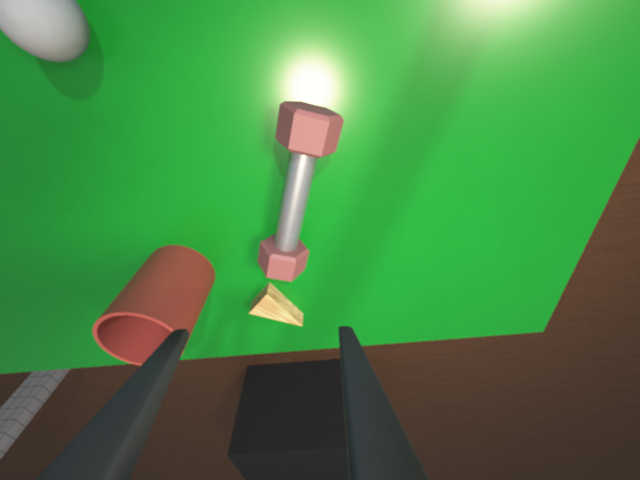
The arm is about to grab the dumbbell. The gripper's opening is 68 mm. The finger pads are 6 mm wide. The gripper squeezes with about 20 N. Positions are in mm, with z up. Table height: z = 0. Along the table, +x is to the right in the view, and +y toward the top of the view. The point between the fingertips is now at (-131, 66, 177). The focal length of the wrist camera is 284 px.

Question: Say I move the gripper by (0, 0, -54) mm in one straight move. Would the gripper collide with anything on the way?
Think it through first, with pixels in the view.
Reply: Path of the gripper's tip: (263, 330) to (277, 258)
Height above the table: 177 mm to 123 mm
Nothing is in the way.
Answer: No

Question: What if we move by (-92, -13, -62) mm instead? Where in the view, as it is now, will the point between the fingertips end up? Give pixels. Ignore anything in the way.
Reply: (141, 267)

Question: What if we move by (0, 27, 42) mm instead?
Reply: (228, 392)
